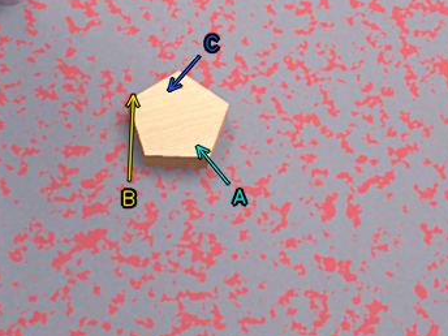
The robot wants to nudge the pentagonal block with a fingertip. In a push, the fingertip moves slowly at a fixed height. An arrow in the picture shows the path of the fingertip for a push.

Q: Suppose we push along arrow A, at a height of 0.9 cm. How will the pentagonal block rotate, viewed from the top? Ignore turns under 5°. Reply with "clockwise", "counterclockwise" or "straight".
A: straight
